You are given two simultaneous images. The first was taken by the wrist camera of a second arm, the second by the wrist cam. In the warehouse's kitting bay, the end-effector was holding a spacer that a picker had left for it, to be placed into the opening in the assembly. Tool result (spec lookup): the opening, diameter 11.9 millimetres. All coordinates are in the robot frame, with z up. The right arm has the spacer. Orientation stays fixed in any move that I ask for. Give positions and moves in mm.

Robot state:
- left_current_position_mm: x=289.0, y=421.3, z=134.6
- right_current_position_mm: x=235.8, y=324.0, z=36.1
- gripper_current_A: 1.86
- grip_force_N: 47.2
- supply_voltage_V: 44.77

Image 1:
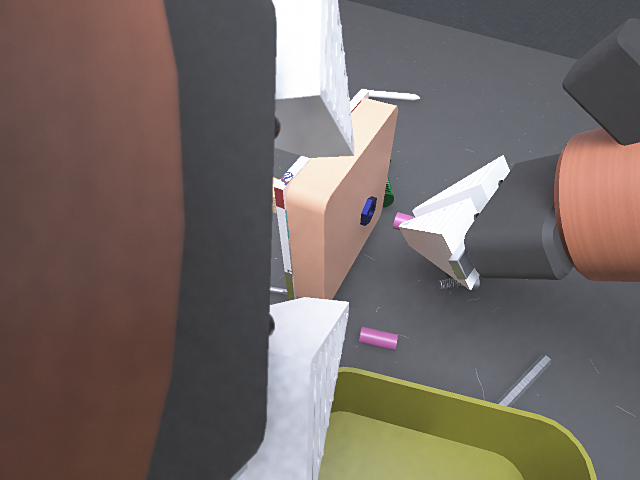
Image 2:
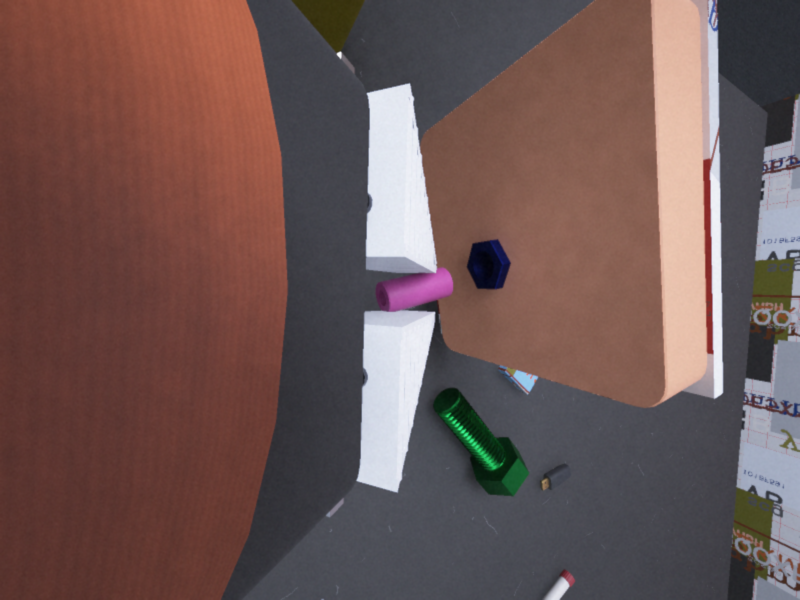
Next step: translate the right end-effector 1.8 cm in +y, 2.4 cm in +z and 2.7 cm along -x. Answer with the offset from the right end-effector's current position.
x=-27.0, y=18.0, z=24.0
